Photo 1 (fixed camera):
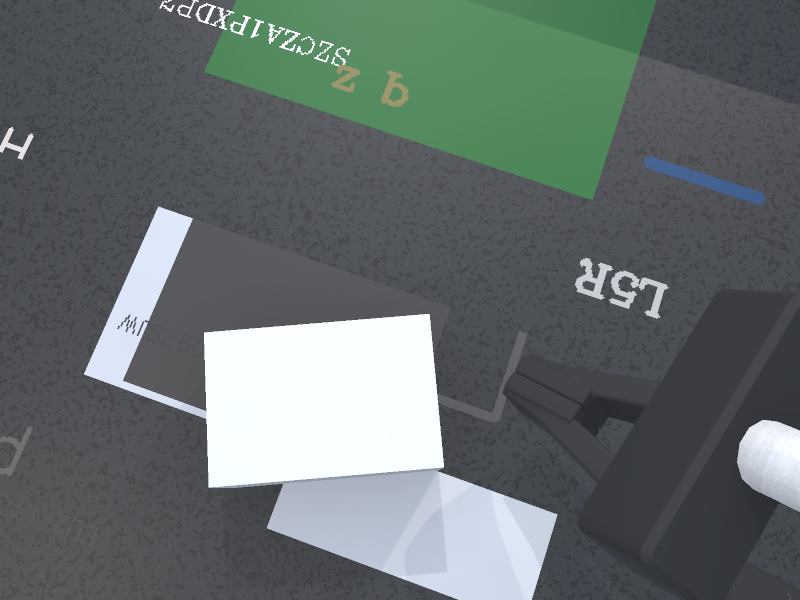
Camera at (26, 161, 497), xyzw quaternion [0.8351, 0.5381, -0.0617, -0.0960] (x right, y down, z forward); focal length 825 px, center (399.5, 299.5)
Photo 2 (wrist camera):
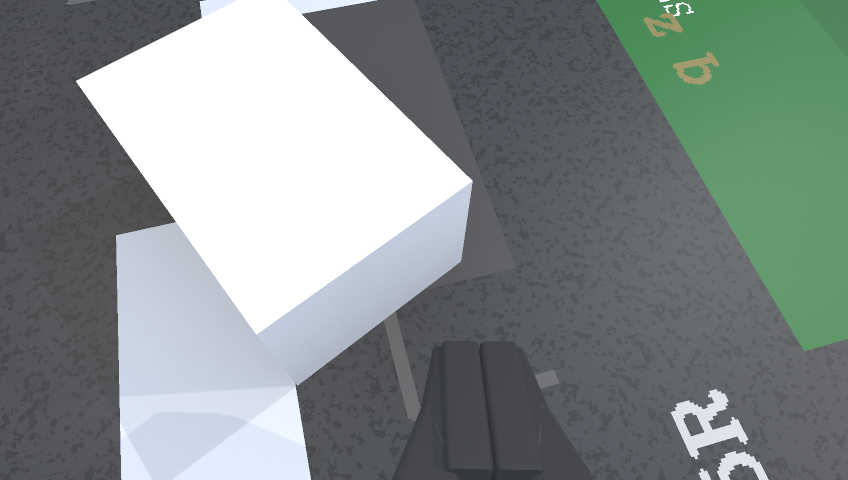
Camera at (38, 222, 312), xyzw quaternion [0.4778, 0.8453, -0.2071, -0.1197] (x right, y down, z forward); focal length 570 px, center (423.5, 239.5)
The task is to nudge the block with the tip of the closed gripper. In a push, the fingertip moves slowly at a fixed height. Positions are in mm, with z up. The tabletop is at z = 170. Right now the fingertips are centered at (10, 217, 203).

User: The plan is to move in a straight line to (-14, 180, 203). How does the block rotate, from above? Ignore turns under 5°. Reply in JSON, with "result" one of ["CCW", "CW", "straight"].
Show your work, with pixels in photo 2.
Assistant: The push goes from (476, 385) to (382, 205).
In photo 2, it goes mostly up.
The center of mass is at (283, 178). Projected to the push's height, it's at (271, 147).
The push's line passes right of the center of mass.
Pushing up, right of the center of mass, turns it counterclockwise.
Answer: {"result": "CCW"}
